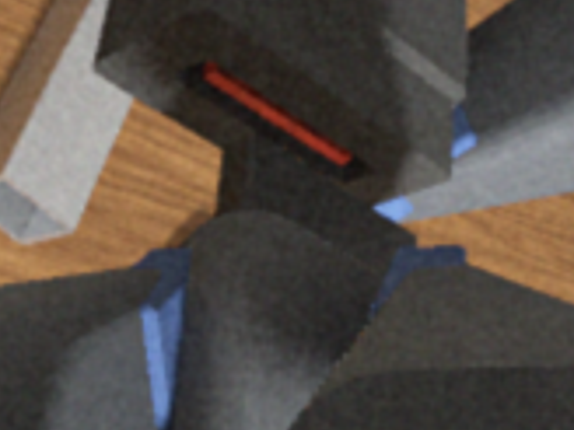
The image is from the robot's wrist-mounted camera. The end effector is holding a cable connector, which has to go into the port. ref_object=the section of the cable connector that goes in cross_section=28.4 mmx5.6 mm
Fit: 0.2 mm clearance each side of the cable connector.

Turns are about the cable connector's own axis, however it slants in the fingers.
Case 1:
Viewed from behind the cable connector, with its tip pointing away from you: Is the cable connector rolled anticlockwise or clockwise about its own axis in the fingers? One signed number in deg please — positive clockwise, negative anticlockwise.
-31
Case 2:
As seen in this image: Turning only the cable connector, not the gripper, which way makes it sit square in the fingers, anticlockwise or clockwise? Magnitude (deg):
31 deg clockwise
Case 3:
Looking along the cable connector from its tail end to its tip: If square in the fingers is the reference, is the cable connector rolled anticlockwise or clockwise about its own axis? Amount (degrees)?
31 deg anticlockwise
